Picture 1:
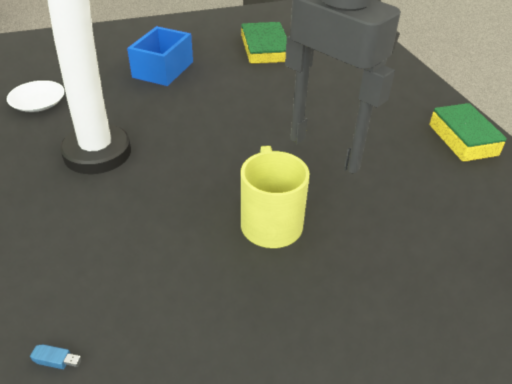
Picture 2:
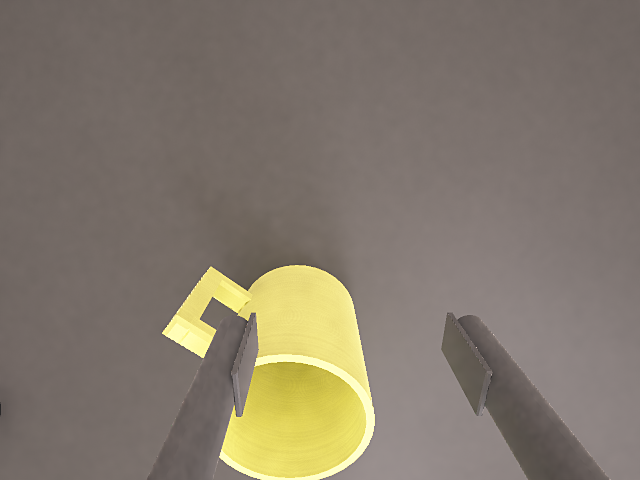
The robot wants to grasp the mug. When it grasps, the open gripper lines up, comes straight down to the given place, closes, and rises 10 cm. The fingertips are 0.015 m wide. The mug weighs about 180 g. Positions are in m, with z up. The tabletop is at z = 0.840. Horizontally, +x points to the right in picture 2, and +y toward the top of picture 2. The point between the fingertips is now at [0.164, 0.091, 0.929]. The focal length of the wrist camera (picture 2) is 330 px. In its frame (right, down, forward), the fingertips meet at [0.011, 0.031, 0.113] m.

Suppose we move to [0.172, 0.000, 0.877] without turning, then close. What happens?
A finger hits the mug on the way in.
